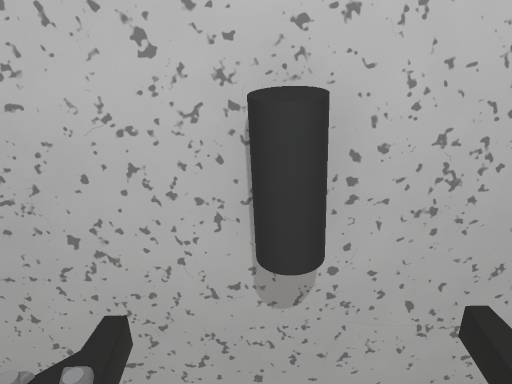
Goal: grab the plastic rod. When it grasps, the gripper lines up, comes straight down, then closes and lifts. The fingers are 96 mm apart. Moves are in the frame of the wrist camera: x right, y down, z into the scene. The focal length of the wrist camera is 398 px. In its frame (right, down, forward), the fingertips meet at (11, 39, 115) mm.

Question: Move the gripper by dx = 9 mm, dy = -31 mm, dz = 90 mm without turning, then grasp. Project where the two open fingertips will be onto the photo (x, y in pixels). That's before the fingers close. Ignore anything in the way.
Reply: (202, 210) and (389, 205)

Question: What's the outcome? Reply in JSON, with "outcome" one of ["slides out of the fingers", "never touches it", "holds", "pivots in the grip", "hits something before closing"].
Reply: {"outcome": "holds"}

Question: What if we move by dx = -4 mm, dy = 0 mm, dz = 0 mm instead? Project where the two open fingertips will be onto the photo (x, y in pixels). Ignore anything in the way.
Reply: (117, 330) and (448, 321)

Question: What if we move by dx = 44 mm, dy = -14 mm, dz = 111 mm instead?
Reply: (268, 238) and (437, 233)

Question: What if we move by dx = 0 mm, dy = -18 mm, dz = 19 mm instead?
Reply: (148, 258) and (431, 251)

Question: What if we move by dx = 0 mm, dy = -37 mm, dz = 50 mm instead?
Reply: (168, 199) and (399, 192)

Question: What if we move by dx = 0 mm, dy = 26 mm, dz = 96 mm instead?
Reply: (187, 317) and (367, 312)

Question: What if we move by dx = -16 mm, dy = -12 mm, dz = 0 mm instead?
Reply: (75, 287) and (407, 278)
